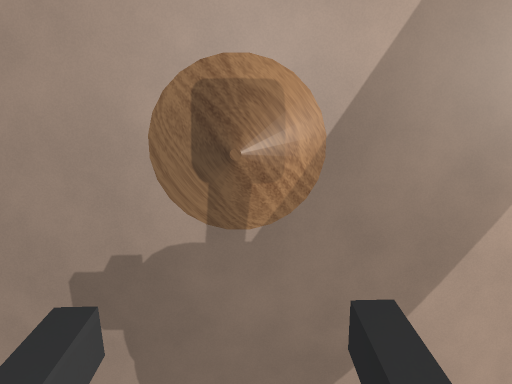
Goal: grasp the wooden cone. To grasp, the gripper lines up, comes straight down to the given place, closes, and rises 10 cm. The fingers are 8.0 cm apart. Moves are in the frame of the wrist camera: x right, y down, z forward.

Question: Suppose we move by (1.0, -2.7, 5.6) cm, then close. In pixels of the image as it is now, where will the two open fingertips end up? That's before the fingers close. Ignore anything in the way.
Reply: (172, 229) and (341, 225)

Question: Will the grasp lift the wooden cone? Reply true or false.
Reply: false

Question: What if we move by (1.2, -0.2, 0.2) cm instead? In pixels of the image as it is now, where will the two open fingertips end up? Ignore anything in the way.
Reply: (140, 322) and (383, 316)

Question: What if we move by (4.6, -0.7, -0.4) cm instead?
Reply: (245, 312) and (499, 306)

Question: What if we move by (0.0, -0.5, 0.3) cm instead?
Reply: (105, 313) and (346, 307)

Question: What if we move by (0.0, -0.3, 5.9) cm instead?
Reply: (152, 278) and (318, 274)

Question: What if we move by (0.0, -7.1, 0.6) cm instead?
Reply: (109, 116) and (344, 111)

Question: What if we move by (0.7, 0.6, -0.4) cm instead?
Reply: (119, 353) and (373, 347)
